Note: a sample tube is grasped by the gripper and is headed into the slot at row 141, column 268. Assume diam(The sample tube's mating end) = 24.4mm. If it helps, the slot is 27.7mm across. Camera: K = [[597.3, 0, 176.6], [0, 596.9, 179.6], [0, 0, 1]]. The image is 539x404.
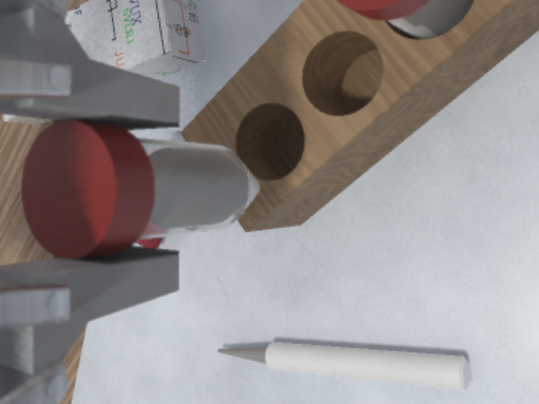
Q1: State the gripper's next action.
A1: Move the sample tube 15.2 mm toward the top of the picture and 8.8 mm to the far side. Then slide it straight in.
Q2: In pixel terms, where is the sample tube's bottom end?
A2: (251, 186)
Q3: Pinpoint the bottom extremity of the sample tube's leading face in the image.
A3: (250, 196)
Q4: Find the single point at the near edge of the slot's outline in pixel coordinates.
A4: (304, 142)
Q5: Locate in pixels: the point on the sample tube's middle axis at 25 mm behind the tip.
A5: (205, 187)
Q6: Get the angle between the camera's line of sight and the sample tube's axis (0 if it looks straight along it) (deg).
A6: 30.4°
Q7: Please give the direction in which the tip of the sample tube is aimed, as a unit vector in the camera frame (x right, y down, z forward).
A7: [0.61, 0.00, 0.79]
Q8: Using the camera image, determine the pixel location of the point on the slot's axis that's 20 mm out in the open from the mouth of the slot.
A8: (238, 138)
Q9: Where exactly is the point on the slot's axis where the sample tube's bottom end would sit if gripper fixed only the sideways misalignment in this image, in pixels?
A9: (230, 137)
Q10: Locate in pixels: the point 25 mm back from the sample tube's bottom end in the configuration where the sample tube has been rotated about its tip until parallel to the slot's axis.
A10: (204, 187)
